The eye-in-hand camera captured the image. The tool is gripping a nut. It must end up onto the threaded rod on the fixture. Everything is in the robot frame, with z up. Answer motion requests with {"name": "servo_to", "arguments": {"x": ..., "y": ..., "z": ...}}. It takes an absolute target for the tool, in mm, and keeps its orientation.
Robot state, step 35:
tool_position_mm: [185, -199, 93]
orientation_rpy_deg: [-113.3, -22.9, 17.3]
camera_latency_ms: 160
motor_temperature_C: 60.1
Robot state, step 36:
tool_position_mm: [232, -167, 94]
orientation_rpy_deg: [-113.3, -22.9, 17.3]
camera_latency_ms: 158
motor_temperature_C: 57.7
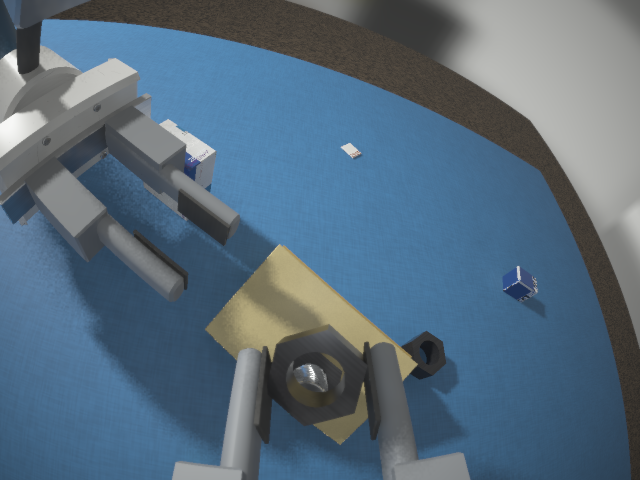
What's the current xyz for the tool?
[232, -167, 94]
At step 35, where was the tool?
[185, -199, 93]
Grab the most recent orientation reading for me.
[-113.3, -22.9, 17.3]
